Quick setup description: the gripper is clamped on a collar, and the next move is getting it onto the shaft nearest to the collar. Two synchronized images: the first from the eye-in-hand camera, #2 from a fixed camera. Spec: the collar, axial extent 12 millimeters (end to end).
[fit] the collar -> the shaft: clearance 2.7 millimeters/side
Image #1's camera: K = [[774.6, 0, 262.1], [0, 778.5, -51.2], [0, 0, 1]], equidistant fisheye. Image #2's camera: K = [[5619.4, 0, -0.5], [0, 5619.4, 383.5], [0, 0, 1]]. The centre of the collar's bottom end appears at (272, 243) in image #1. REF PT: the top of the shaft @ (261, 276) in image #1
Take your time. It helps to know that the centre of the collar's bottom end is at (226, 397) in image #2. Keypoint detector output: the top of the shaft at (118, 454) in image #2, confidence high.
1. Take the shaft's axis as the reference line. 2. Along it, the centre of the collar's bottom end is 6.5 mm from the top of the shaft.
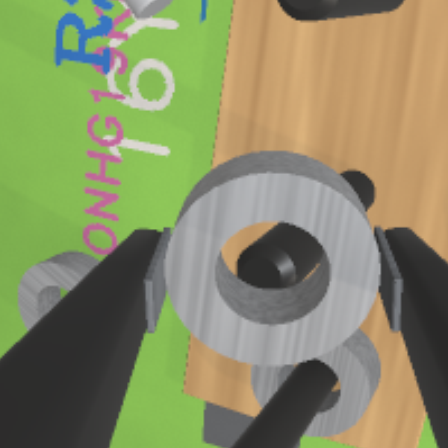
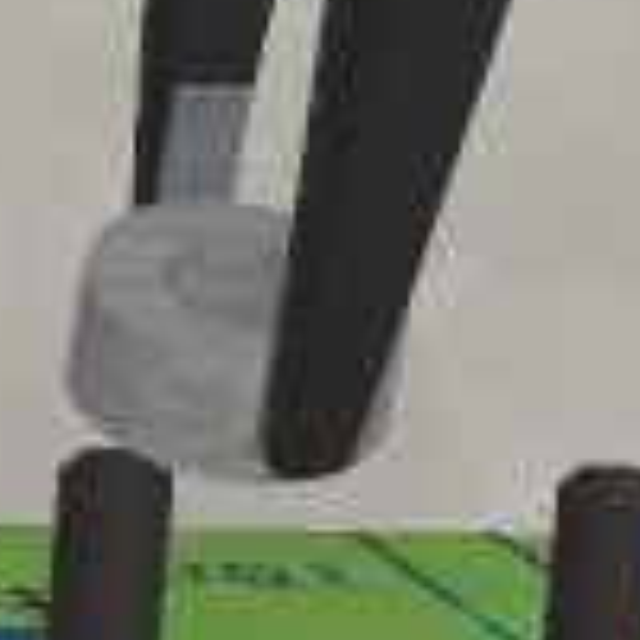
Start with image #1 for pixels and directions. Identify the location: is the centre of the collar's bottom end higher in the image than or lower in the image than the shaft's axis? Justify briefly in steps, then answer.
Leading end at (272, 243), shaft at (261, 276)
Gap along the axis ≈ 6.5 mm
Pushed straight on, it lands at (286, 231)
Its miss has a component of 48.3 px up in the image
Scale that way ≈ 5.54 px/mm
Offset = 48.3 / 5.54 = 8.7 mm
Answer: higher
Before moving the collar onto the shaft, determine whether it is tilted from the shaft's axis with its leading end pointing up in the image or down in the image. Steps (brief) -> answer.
Leading end at (272, 243)
10 mm back along its center line: (272, 267)
If it were straight, that would be at (248, 262)
The difference has a component of 3.4 px down in the image
At about 6.31 px/mm, that's 3.4 / 6.31 = 0.5 mm
Its rear end leans asin(0.5 / 10) = 3° that way, so its leading end points up in the image
Answer: up
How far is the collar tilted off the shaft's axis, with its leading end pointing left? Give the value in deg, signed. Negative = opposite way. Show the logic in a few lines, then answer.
Leading end at (272, 243)
10 mm back along its center line: (272, 267)
If it were straight, that would be at (248, 262)
The difference has a component of 22.7 px right
At about 6.46 px/mm, that's 22.7 / 6.46 = 3.5 mm
Its rear end leans asin(3.5 / 10) = 20° that way, so its leading end points left
Answer: +20
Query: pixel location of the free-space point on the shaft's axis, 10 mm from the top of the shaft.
(238, 297)
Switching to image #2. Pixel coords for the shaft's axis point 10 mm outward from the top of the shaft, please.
(126, 350)
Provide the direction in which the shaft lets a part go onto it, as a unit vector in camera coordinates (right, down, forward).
[-0.08, 0.98, 0.19]
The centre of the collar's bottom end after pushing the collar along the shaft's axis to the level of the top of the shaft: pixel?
(220, 464)
